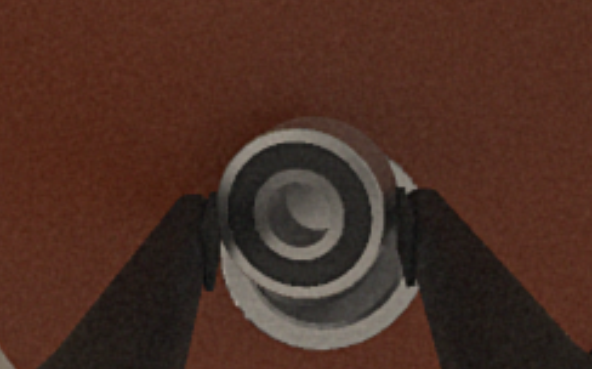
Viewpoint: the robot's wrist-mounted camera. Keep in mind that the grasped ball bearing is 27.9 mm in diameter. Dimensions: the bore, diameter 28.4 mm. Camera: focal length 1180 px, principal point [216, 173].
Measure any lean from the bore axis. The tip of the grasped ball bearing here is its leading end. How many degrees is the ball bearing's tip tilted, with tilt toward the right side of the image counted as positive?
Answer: 28.3°
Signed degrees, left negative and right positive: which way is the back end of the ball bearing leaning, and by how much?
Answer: -28.3°
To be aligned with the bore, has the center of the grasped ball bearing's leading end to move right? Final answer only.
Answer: Yes
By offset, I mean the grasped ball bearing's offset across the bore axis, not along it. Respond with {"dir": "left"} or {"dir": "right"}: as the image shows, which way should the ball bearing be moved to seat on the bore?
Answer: {"dir": "right"}
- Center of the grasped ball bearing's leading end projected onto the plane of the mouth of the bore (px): [305, 190]
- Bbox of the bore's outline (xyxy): [249, 168, 405, 324]
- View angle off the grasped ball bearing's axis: 19.6°
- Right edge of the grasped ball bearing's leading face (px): [399, 206]
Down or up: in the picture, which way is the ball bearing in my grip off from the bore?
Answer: up
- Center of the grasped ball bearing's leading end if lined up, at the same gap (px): [339, 258]
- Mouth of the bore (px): [328, 247]
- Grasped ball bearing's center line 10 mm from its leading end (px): [300, 212]
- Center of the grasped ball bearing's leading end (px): [316, 198]
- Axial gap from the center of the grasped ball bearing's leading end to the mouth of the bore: 7.7 mm
